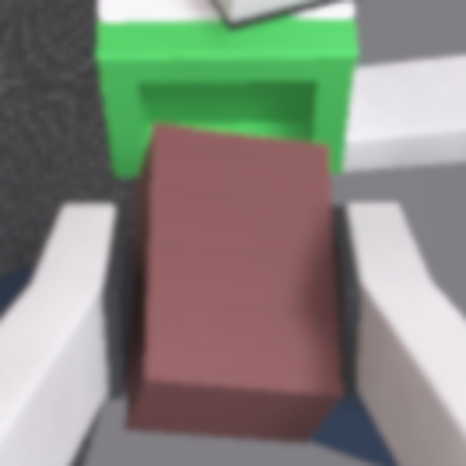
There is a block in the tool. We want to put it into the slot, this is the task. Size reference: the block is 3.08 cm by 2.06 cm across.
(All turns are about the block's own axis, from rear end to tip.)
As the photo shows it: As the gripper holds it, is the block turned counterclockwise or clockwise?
Clockwise

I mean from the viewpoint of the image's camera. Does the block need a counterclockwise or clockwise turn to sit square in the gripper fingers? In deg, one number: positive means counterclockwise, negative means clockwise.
+13.1

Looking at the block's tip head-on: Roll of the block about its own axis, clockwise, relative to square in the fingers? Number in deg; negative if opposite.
-13.1
